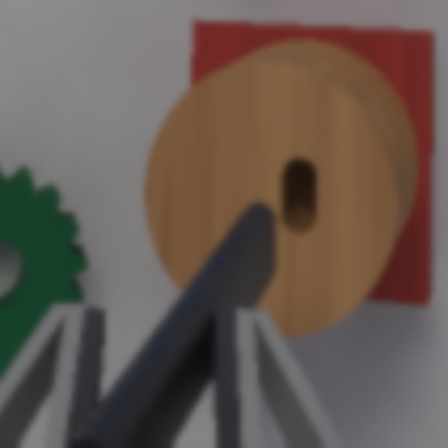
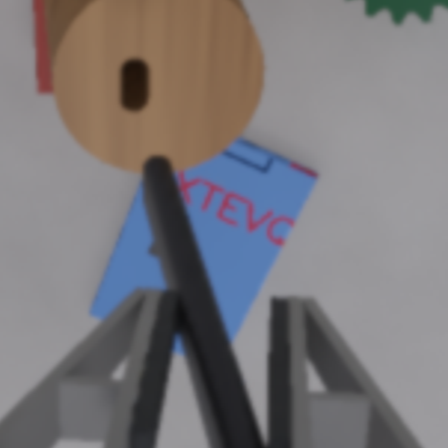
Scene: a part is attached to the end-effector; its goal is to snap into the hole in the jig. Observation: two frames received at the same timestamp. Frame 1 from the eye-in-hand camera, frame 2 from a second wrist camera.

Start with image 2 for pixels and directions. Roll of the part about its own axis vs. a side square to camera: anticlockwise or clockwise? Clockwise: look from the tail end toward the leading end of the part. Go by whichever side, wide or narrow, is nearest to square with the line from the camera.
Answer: clockwise

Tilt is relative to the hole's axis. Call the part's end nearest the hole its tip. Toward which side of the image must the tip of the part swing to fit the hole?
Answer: Right

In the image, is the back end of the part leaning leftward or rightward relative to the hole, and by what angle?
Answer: Rightward, 2°

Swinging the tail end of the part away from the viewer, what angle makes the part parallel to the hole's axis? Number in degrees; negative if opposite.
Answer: +4

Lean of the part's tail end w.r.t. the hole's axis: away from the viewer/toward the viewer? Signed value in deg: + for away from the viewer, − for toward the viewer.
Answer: -4
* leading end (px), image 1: [259, 242]
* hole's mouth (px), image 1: [299, 195]
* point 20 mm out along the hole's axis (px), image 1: [278, 219]
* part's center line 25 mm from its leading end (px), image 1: [220, 301]
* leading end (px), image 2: [157, 183]
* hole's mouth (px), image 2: [134, 85]
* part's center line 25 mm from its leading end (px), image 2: [180, 259]
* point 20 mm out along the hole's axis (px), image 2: [146, 136]
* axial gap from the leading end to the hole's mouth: 36.2 mm
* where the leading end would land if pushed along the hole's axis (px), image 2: [134, 84]
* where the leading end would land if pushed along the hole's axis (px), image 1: [299, 196]
